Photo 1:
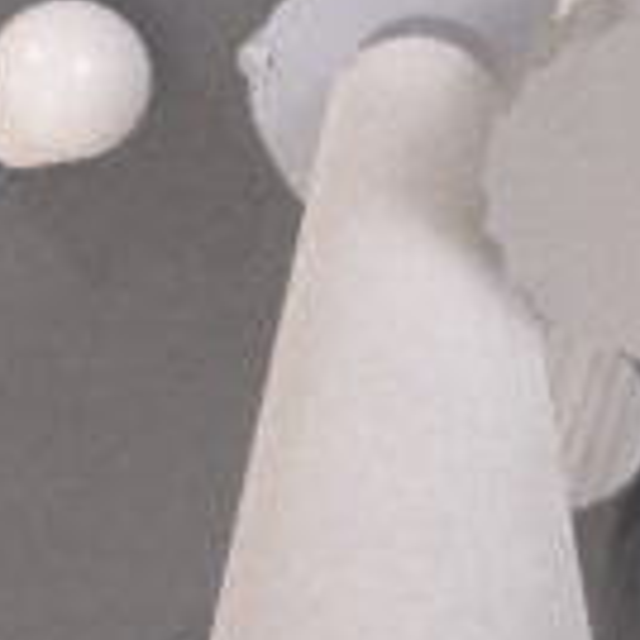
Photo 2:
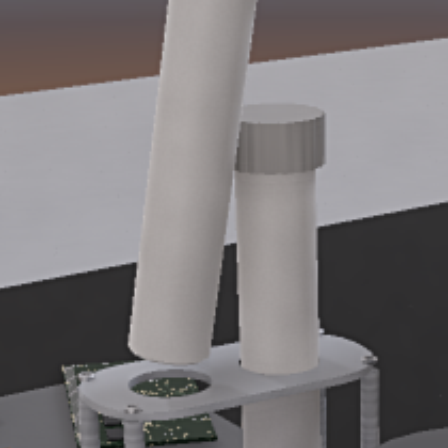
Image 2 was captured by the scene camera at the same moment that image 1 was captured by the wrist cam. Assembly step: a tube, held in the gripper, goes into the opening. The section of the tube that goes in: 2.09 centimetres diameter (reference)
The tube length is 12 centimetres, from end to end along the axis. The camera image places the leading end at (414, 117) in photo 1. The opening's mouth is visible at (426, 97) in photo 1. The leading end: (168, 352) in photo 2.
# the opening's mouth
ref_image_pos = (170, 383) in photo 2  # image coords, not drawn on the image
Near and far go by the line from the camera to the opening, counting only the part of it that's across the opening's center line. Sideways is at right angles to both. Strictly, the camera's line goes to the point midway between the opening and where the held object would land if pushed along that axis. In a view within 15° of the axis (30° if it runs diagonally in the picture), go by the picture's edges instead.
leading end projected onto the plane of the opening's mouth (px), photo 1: (425, 96)
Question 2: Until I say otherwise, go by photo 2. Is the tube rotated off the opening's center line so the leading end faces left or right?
left
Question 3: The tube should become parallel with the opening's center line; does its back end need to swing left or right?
left
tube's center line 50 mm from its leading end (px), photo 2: (192, 163)
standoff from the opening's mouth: 8.2 mm
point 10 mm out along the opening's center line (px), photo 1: (412, 124)
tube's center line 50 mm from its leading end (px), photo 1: (409, 320)
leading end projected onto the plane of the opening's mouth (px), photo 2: (170, 382)
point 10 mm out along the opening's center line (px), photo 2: (168, 346)
